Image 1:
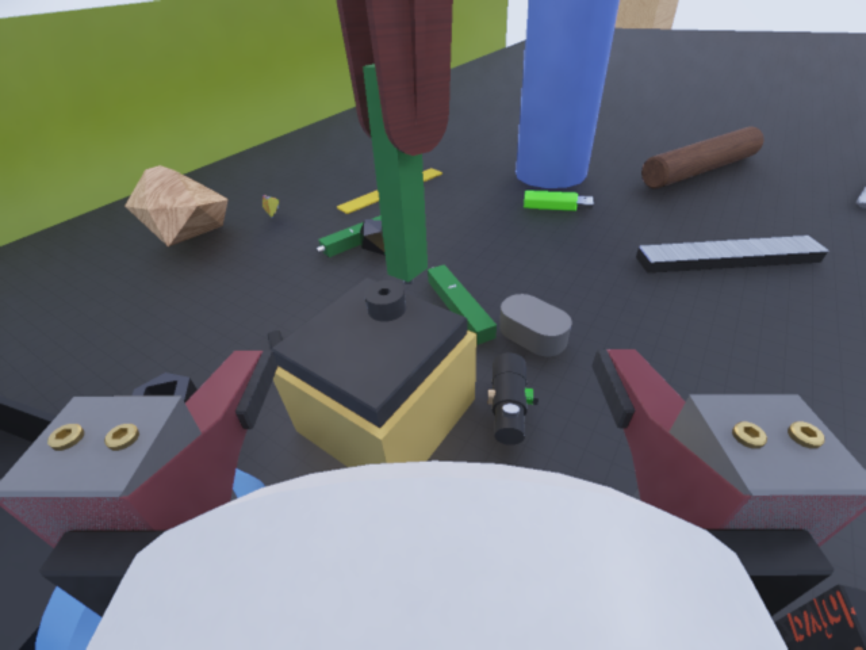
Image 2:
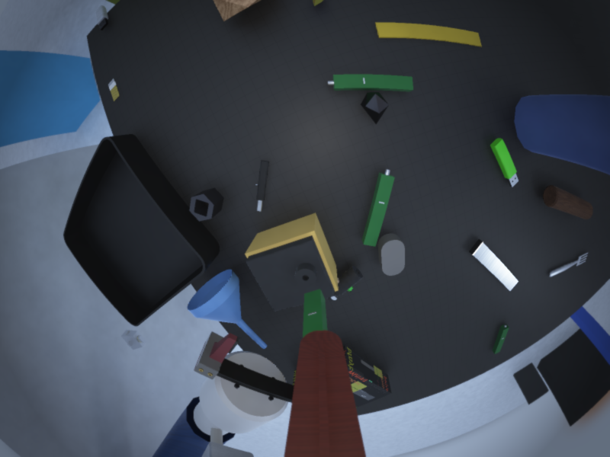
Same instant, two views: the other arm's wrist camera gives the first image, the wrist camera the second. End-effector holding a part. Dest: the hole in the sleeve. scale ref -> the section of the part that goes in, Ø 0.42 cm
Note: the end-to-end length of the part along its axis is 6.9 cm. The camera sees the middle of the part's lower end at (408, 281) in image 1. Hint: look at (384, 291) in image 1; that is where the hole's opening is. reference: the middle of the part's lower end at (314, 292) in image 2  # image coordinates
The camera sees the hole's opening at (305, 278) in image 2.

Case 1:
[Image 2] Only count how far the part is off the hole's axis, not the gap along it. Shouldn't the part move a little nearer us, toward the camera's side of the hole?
Yes

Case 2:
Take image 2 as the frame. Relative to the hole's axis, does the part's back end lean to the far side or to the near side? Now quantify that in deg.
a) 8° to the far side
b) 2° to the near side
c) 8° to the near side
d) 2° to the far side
b

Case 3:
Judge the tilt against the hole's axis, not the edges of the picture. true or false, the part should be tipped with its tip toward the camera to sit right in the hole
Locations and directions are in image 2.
true

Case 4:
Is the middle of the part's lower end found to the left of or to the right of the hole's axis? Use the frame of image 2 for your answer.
right

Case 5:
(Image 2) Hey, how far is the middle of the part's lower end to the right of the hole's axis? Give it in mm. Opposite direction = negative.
7

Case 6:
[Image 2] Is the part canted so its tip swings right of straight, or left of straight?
Left

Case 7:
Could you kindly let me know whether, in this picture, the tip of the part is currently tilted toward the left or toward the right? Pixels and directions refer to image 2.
The tip is tilted toward the left.
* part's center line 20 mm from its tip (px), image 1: (404, 232)
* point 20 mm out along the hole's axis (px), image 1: (377, 246)
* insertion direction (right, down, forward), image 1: [0.05, 0.75, 0.66]
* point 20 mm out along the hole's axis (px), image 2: (303, 295)
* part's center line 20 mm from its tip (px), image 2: (315, 310)
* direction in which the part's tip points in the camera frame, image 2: [0.02, -0.34, 0.94]
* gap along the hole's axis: 6 mm
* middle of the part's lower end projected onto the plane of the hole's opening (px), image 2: (314, 287)
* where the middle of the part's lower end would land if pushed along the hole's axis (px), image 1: (410, 295)

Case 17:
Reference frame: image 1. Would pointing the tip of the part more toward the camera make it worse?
Yes

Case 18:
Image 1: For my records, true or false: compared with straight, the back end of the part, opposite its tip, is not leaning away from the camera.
False

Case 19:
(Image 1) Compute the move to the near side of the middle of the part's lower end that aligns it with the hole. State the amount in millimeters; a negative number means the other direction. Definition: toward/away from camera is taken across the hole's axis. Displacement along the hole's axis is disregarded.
-4

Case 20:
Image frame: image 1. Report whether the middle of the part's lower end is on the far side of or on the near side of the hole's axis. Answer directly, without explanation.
near side
